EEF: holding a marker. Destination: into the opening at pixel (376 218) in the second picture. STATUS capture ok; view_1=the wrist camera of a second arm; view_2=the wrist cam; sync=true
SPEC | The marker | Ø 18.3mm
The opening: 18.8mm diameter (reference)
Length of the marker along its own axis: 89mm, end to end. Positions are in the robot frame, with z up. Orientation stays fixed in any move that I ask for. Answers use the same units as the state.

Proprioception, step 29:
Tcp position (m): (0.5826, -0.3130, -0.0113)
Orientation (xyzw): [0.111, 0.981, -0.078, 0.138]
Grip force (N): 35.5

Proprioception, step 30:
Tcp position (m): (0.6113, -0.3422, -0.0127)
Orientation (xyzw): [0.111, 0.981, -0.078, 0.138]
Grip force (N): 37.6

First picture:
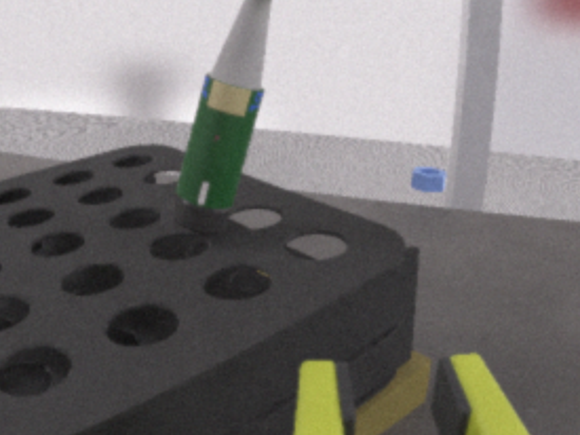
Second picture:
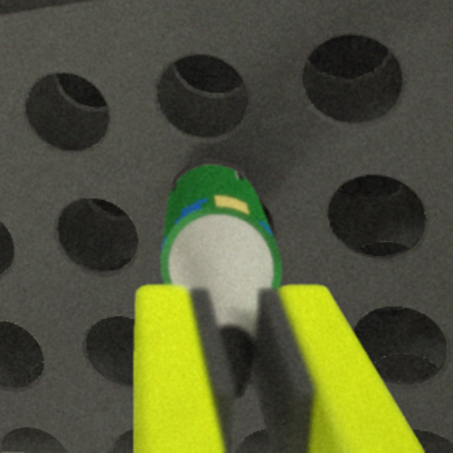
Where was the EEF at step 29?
(0.5826, -0.3130, -0.0113)
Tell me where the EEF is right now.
(0.6113, -0.3422, -0.0127)
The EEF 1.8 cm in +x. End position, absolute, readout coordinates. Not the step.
(0.6293, -0.3422, -0.0127)
